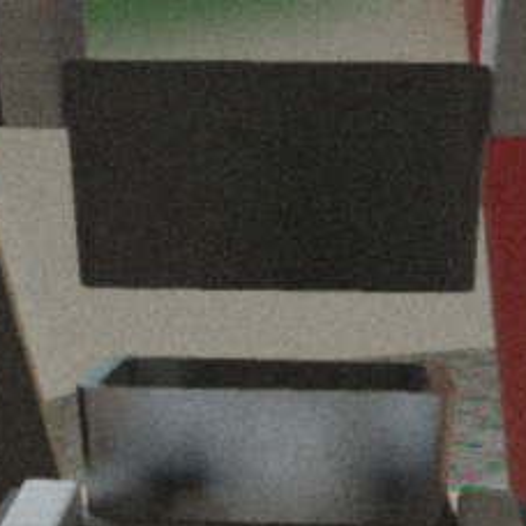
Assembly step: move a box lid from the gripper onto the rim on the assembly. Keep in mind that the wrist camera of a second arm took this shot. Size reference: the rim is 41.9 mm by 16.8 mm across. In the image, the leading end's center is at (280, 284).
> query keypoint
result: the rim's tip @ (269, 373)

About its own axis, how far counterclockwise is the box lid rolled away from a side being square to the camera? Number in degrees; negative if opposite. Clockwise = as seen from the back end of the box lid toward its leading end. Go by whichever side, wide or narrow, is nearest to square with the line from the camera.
-4
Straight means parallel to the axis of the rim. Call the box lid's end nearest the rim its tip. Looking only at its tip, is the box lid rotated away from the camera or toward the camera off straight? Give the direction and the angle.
Toward the camera, 3°
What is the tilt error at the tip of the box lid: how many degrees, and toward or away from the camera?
3° toward the camera
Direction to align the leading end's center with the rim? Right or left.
left
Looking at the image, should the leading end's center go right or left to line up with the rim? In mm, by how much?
left, 1.3 mm
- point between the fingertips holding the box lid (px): (279, 131)
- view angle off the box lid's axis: 86 deg
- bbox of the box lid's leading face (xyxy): [71, 276, 479, 294]
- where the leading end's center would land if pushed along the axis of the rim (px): (280, 359)
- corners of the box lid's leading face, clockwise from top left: (71, 288), (114, 276), (458, 281), (479, 294)
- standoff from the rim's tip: 9.0 mm
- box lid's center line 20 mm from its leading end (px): (279, 98)
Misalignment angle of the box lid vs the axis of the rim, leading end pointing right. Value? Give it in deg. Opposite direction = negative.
0
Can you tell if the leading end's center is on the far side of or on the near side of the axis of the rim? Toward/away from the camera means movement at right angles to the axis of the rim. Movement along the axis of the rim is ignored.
far side
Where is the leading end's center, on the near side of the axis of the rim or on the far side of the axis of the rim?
far side
